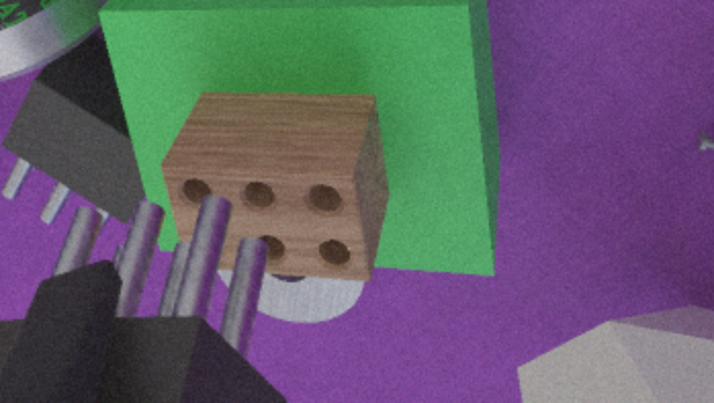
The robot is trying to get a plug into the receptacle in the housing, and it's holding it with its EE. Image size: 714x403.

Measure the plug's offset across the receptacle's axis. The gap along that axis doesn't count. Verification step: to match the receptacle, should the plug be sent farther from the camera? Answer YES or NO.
YES
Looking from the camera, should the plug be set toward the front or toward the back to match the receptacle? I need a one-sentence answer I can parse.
It should be set toward the back.
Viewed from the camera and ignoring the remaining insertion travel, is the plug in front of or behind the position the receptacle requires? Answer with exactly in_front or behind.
in_front
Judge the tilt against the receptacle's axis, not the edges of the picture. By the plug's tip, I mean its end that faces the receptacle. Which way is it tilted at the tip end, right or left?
left
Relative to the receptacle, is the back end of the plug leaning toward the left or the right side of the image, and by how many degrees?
Toward the right side, 10 degrees
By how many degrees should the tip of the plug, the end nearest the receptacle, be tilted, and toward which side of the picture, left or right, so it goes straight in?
10° to the right
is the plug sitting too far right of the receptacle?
no
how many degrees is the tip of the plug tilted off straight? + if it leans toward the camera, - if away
+17°
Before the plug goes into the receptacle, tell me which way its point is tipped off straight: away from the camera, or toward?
Toward
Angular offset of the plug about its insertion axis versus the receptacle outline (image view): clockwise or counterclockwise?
counterclockwise
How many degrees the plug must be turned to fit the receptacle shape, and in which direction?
13° clockwise
